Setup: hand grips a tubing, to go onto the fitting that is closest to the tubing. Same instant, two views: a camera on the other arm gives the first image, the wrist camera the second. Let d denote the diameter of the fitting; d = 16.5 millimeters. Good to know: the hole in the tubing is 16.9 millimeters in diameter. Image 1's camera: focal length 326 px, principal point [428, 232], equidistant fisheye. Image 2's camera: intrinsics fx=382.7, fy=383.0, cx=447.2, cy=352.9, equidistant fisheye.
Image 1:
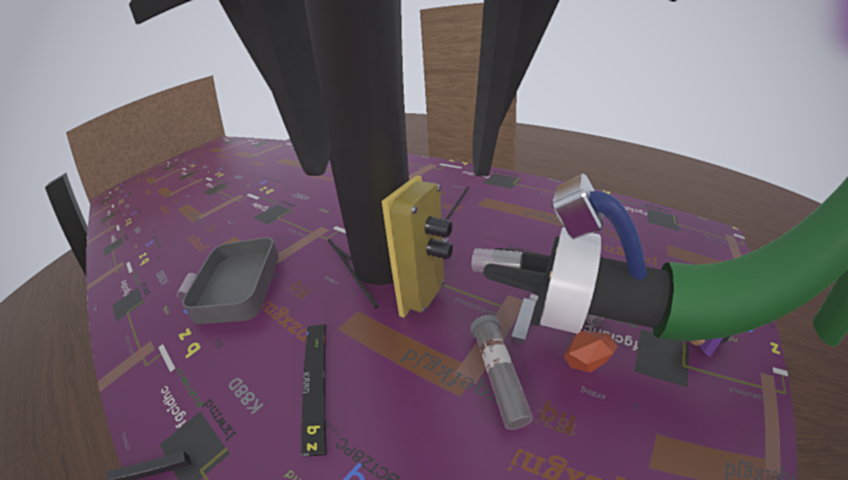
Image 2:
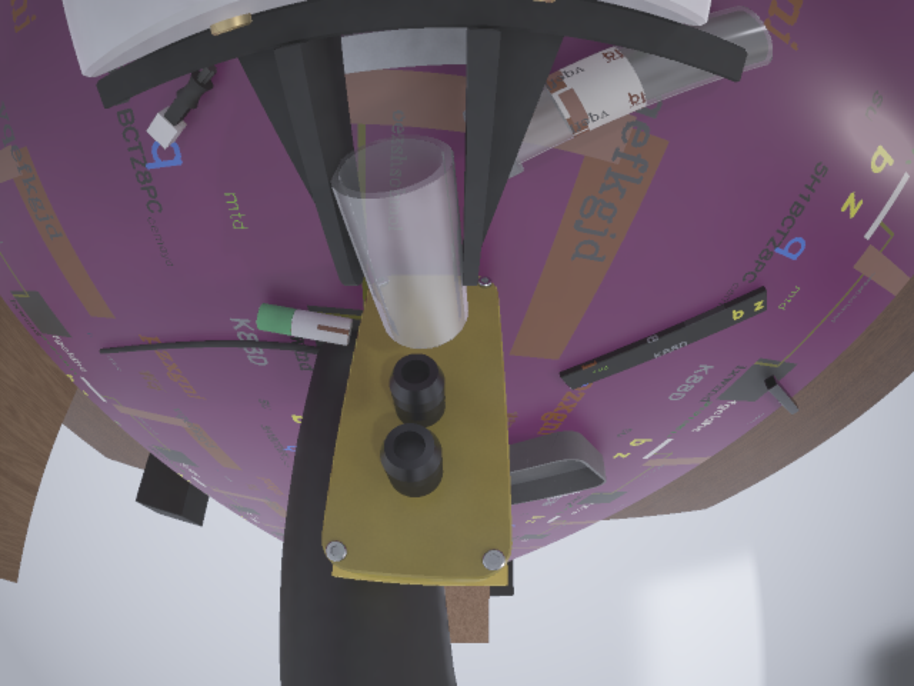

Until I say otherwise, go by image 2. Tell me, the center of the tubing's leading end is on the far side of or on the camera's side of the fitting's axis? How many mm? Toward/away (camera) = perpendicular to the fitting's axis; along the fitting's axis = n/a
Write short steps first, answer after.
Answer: Image 2: leading end at [425, 313], fitting at [415, 371]
Image 1: leading end at [474, 259], fitting at [450, 251]
Let g be the gap along the axis, d the offset away from image 2's camera, and s the offset to the right in image 2
s ≈ 4.0 mm
In image 2 it looks 13.1 mm out along the axis: 0.57 g + 0.82 d - 0.03 s = 13.1
In image 1 it looks 21.9 mm out along the axis: 0.94 g + 0.24 d - 0.23 s = 21.9
Solving: g = 24.5 mm, d = -0.9 mm
Answer: 0.9 mm to the camera's side
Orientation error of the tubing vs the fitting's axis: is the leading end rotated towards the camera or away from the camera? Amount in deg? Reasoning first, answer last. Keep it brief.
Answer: If it were straight, the tubing would be seen about 43° from end-on
It's seen about 39° from end-on
Its rear end leans 43 - 39 = 4° towards the camera, so its leading end points away from the camera
Answer: 4 degrees away
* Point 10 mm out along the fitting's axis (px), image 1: [460, 253]
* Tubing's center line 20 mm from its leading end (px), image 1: [497, 262]
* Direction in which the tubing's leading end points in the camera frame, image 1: [-0.92, -0.07, 0.39]
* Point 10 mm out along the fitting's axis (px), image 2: [412, 350]
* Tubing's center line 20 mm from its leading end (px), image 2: [410, 250]
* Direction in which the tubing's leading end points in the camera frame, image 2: [0.09, 0.52, 0.85]
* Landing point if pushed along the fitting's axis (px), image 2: [429, 372]
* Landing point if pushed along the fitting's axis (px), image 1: [448, 253]
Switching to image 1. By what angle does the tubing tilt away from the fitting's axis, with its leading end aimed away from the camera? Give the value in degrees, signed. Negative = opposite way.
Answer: -1
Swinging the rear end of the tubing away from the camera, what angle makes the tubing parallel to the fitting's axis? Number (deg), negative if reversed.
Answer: -1
